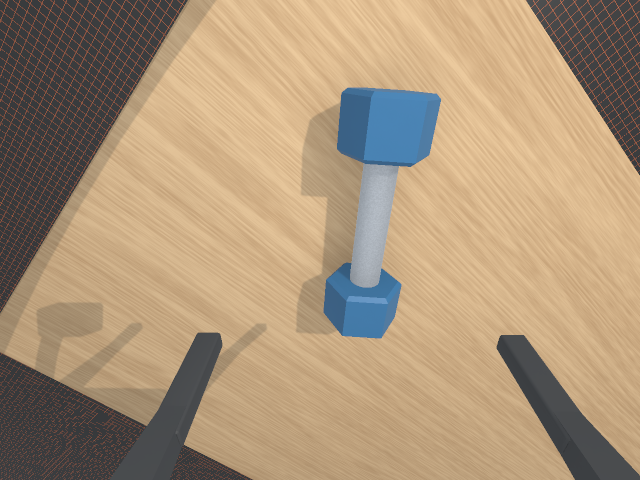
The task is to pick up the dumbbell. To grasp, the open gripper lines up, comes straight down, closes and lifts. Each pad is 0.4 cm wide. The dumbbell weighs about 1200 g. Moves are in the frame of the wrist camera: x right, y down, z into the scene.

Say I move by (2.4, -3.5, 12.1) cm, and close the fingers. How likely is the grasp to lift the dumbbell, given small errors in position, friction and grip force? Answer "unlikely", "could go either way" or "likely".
unlikely

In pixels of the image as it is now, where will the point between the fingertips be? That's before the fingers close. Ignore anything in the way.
(371, 242)

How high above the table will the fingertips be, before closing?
3.5 cm
